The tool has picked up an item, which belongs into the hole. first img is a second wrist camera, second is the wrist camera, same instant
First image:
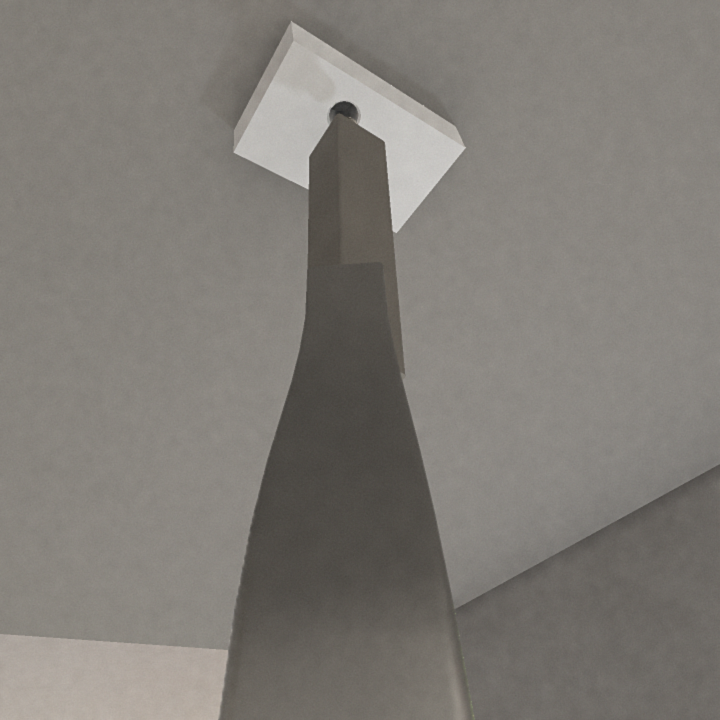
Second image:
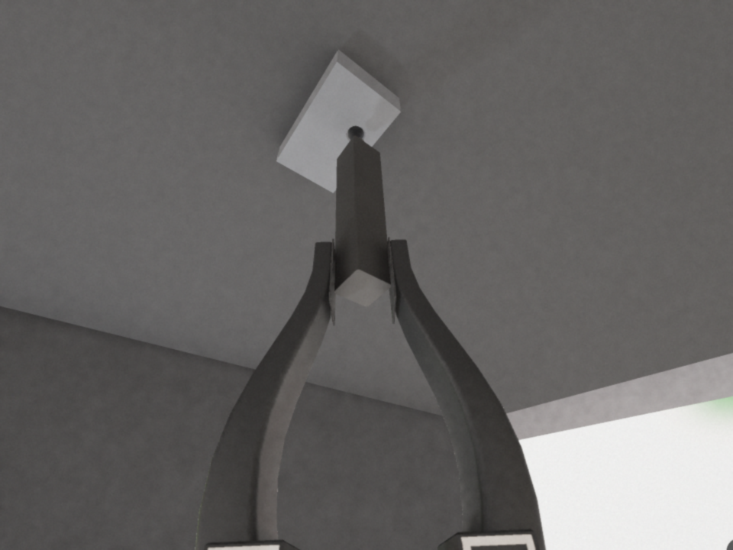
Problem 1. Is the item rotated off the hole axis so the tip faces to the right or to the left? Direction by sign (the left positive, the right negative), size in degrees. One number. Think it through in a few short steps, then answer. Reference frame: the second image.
Tip at [357, 144]
50 mm back along its center line: [359, 186]
If it were straight, that would be at [357, 193]
The difference has a component of 2.0 px to the right
At about 1.76 px/mm, that's 2.0 / 1.76 = 1.1 mm
Its rear end leans asin(1.1 / 50) = 1° that way, so its tip points to the left
So: +1
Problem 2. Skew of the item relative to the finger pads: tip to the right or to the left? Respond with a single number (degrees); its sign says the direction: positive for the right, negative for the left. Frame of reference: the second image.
0
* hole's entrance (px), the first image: [343, 116]
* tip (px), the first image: [346, 128]
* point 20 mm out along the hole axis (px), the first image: [349, 142]
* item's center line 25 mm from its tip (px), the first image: [347, 162]
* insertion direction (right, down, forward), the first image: [-0.12, -0.74, 0.66]
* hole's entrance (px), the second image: [355, 134]
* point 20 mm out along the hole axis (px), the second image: [355, 151]
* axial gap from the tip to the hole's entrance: 12.4 mm
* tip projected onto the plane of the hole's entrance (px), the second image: [358, 134]
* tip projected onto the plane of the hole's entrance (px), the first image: [342, 112]
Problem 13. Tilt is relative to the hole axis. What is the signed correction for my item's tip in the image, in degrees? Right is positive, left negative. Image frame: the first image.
-5°
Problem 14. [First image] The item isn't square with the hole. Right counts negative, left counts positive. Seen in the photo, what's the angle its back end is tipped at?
5°
